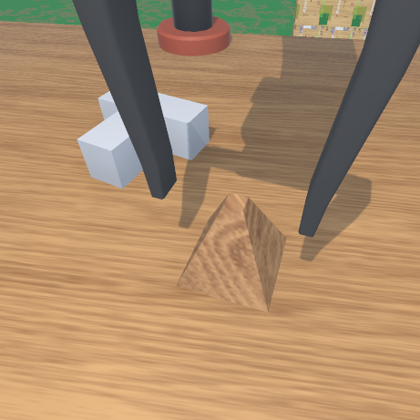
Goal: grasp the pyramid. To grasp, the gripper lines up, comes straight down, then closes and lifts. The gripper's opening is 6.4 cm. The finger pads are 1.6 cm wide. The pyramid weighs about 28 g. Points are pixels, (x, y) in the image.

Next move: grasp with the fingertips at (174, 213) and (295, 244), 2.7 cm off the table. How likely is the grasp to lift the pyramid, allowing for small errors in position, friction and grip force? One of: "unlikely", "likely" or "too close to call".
likely
